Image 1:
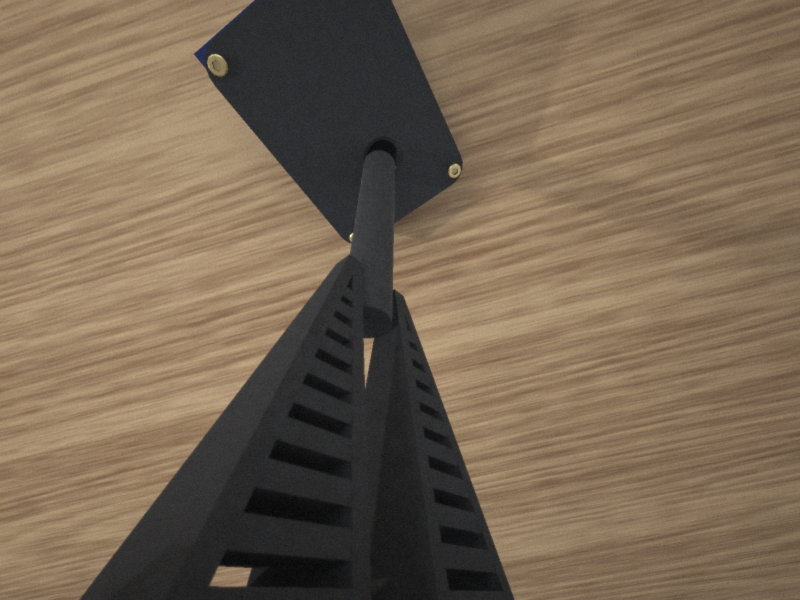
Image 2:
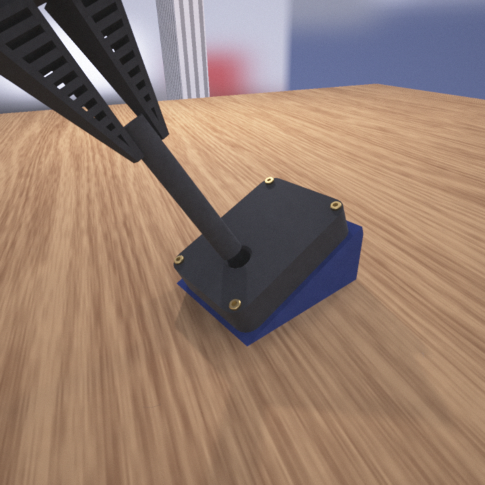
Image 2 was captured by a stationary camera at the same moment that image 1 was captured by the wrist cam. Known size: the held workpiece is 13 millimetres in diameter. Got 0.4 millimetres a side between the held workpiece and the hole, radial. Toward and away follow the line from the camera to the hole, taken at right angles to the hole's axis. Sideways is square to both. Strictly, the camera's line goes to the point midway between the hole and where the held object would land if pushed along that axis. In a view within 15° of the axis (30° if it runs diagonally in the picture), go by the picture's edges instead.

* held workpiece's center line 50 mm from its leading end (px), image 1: (372, 241)
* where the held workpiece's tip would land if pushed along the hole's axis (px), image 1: (378, 163)
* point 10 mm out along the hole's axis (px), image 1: (387, 164)
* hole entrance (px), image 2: (237, 256)
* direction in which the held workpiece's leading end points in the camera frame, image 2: [0.53, 0.71, 0.47]
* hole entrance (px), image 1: (383, 158)
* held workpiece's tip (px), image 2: (231, 251)
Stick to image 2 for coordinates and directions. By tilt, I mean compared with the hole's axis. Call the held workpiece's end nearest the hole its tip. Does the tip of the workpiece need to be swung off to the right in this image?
No.
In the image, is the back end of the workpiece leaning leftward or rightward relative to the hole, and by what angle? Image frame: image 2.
Leftward, 8°
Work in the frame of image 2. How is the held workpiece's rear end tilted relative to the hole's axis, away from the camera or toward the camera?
away
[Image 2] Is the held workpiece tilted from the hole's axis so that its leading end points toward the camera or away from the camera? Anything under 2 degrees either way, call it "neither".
toward
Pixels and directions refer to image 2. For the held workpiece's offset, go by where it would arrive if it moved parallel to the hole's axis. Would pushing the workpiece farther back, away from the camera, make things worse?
Yes
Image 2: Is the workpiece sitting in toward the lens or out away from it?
out
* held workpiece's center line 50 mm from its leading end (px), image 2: (175, 179)
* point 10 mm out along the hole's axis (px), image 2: (231, 244)
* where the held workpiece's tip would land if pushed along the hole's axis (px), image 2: (233, 255)
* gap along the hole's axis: 3.3 mm
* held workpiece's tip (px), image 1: (379, 166)
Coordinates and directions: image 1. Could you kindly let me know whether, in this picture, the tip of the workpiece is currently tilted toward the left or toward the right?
The tip is tilted toward the right.
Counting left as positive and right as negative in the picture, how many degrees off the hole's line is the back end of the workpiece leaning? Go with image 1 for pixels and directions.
12°
